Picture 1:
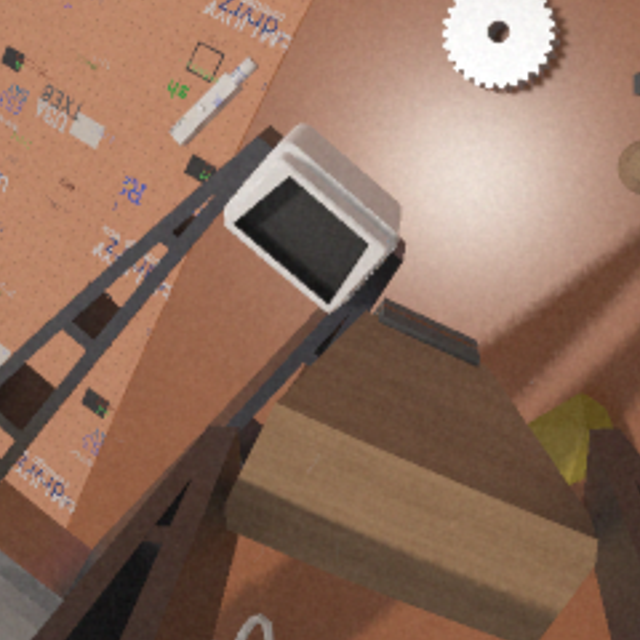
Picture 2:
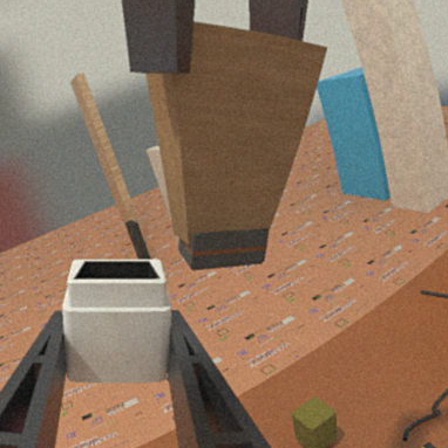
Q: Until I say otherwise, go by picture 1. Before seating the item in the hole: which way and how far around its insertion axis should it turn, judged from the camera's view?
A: clockwise 15.1°

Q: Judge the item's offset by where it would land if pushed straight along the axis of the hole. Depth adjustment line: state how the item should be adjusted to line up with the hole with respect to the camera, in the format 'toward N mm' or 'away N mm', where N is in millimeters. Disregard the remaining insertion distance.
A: toward 13 mm

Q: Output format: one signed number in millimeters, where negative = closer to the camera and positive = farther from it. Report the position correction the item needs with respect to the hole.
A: -13

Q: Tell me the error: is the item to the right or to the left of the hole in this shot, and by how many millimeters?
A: To the right, 21 millimeters

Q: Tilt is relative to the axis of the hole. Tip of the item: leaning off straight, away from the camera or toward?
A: Toward

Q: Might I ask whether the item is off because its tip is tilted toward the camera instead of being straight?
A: Yes
